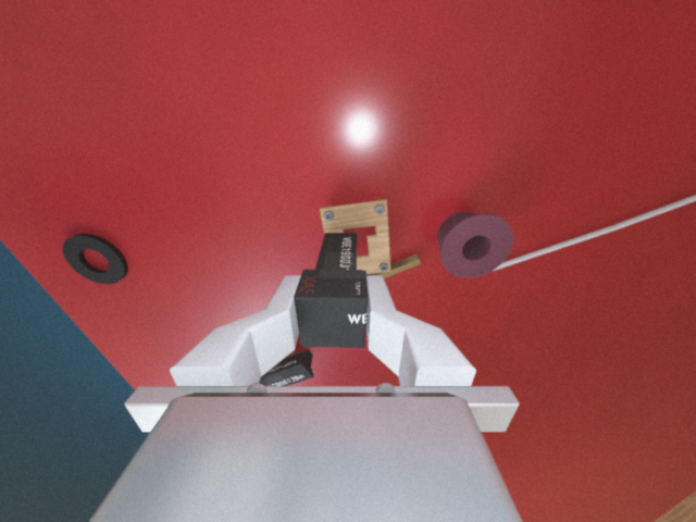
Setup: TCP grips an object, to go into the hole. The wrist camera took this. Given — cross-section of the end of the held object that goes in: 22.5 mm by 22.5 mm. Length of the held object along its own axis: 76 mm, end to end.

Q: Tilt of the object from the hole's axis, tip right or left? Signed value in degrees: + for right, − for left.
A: 1
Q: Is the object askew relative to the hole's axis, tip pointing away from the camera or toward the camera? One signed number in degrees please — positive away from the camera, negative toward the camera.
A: -3
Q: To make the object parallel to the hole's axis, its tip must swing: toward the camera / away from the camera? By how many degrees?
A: 3 deg away
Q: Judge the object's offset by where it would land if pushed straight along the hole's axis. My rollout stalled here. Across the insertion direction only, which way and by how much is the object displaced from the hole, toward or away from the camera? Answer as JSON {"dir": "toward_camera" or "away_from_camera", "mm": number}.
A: {"dir": "away_from_camera", "mm": 2.1}
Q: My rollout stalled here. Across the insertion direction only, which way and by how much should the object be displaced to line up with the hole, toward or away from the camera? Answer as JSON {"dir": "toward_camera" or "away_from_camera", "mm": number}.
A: {"dir": "toward_camera", "mm": 2.1}
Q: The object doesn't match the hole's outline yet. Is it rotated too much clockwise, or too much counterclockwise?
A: It's rotated too much clockwise.
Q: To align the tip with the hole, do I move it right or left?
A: right
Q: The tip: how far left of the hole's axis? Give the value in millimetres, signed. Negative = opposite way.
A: 14.4
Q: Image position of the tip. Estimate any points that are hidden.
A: (341, 246)
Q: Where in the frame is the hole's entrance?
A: (361, 242)
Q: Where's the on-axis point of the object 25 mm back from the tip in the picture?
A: (339, 265)
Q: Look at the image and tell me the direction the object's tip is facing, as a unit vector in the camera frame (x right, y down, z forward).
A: [0.03, -0.52, 0.85]
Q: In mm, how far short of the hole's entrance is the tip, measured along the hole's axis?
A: 2.4 mm
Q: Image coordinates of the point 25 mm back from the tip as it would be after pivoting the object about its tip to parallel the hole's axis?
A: (339, 263)
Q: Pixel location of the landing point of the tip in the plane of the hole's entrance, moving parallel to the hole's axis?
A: (341, 245)
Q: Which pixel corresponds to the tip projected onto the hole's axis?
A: (361, 244)
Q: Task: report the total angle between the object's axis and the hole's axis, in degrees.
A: 3
